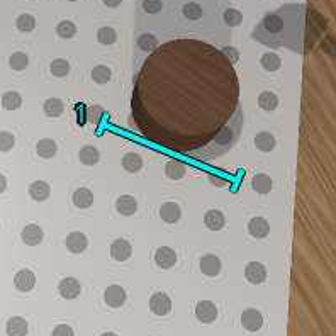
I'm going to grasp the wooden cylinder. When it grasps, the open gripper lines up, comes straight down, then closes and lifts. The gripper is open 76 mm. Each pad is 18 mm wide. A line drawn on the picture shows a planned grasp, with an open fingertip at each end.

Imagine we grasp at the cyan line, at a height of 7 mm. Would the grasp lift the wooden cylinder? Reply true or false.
false
